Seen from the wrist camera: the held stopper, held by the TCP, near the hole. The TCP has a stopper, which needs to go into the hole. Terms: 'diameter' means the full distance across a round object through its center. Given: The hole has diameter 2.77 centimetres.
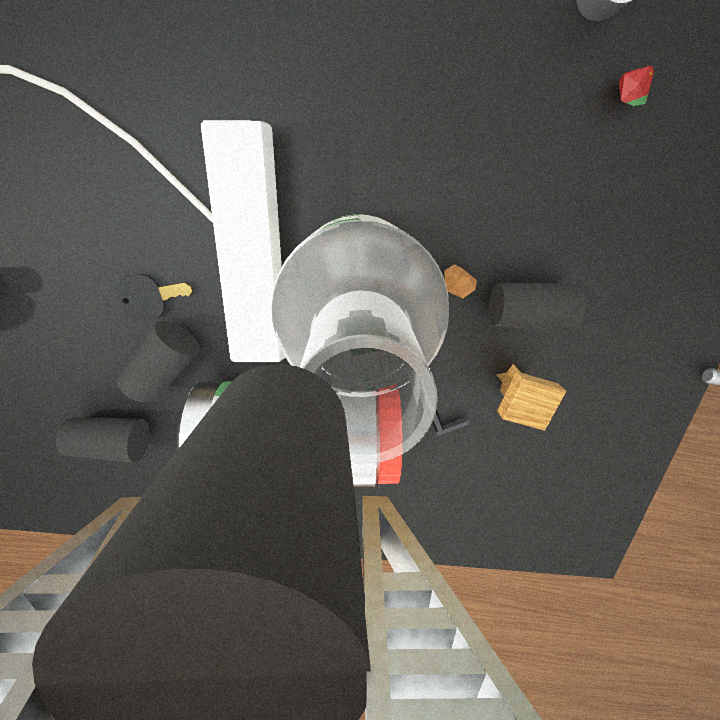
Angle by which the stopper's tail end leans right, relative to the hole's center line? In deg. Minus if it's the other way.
1.5
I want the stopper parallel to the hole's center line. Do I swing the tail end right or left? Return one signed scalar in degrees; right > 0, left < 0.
-1.5
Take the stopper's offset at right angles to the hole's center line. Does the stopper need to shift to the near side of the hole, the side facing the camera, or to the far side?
far
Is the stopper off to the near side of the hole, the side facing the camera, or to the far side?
near
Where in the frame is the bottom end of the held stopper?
[281, 423]
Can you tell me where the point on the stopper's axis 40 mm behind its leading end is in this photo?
[223, 634]
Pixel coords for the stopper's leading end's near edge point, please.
[286, 364]
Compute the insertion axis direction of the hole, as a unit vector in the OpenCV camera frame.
[-0.01, -0.37, 0.93]
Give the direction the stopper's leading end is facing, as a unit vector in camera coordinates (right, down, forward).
[-0.04, -0.37, 0.93]
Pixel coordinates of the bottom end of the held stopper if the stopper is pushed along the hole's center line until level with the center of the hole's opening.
[292, 389]
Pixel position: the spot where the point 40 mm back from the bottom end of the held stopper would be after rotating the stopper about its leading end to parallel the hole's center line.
[212, 634]
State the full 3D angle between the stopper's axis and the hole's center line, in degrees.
1.6°
